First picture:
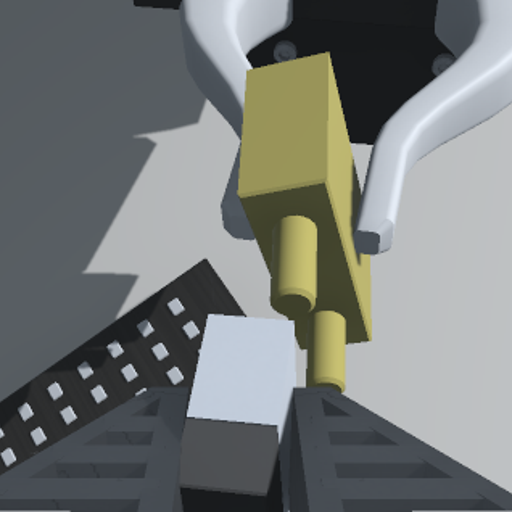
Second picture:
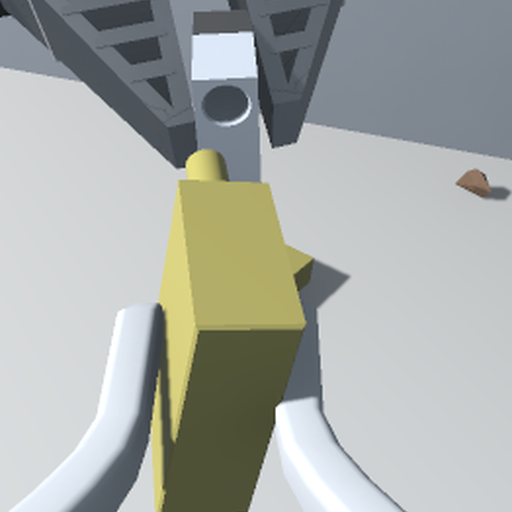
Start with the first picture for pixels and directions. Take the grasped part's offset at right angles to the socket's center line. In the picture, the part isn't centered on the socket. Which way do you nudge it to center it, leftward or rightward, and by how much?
Leftward, 6.6 mm

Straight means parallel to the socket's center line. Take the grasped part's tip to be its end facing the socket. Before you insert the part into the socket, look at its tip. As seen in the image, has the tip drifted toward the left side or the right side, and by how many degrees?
The right side, 6 degrees

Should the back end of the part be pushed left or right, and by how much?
Right, 6°

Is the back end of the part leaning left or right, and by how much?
Left, 6°

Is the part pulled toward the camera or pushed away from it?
pushed

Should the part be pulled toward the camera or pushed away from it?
pulled
